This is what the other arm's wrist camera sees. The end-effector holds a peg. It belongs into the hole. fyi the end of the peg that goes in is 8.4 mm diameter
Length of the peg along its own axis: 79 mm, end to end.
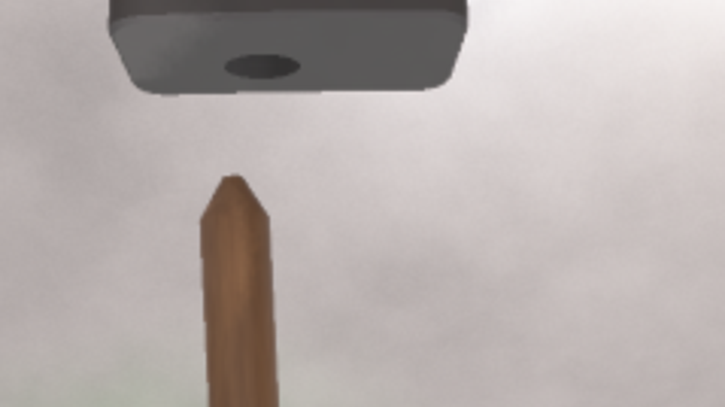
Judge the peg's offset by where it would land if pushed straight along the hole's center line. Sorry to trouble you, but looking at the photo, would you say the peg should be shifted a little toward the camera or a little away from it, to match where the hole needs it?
away
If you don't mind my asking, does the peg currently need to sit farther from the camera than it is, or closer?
farther
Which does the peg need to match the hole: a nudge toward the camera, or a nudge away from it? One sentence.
It needs a nudge away from the camera.
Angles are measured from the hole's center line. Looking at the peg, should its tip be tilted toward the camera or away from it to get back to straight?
away
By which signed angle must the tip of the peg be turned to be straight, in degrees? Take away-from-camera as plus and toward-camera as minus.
+5°
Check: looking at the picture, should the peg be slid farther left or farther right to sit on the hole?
Farther right
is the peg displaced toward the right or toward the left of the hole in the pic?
toward the left
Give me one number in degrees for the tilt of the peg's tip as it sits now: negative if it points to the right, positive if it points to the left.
+2°
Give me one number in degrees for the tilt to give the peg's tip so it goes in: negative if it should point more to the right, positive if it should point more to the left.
-2°
